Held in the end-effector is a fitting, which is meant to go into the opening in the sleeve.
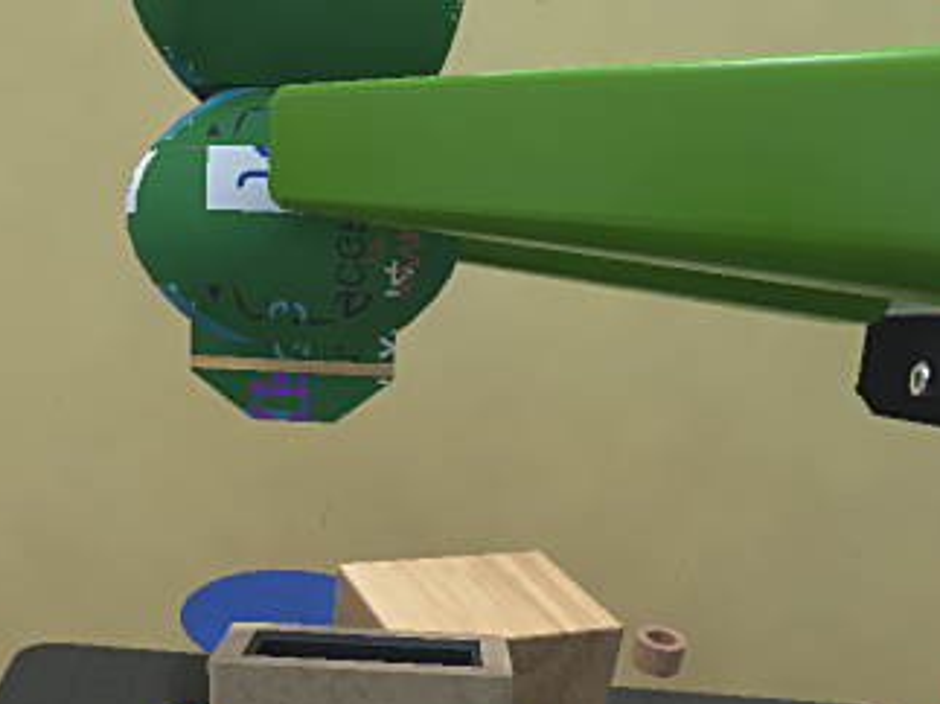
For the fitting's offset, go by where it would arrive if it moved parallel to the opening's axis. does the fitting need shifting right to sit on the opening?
yes

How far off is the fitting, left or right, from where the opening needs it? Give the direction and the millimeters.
9.6 mm left

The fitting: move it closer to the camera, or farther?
Closer

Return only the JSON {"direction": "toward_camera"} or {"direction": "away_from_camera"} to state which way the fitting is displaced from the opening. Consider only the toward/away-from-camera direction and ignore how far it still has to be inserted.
{"direction": "away_from_camera"}
